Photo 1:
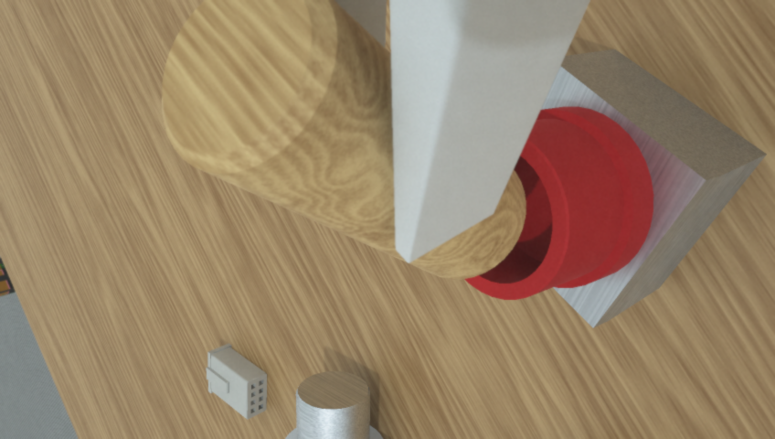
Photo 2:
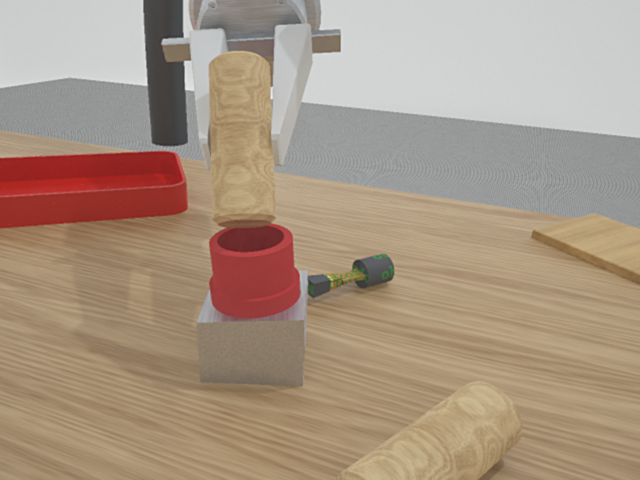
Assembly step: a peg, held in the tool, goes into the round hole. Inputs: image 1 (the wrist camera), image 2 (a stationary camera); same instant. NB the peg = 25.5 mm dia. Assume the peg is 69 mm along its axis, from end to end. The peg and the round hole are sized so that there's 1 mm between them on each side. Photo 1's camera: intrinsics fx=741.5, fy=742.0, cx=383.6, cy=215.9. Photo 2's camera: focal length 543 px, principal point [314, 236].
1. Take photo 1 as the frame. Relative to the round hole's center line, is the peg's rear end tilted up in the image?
Yes
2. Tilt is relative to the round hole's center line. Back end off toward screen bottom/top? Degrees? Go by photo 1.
Toward screen top, 20°
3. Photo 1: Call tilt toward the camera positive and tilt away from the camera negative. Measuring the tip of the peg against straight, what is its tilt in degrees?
-24°
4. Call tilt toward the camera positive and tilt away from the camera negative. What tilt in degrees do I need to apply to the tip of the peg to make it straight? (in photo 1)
+24°
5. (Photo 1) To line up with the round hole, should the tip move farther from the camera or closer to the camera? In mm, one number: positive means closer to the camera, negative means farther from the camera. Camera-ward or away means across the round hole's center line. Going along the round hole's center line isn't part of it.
1
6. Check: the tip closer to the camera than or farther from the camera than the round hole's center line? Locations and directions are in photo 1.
Farther
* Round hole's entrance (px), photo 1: [493, 215]
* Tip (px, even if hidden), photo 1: [464, 215]
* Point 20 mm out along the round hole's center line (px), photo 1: [421, 234]
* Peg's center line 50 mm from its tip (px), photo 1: [321, 120]
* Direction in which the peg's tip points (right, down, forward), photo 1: [0.48, 0.25, 0.84]
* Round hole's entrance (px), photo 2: [251, 237]
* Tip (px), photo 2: [244, 223]
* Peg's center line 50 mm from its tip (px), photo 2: [240, 105]
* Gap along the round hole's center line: 6 mm
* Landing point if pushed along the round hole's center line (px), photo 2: [246, 238]
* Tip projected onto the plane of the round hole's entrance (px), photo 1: [486, 210]
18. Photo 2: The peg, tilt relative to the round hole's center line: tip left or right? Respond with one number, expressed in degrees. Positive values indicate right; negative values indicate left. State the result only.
-3
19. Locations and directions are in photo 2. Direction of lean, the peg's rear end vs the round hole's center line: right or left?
Right
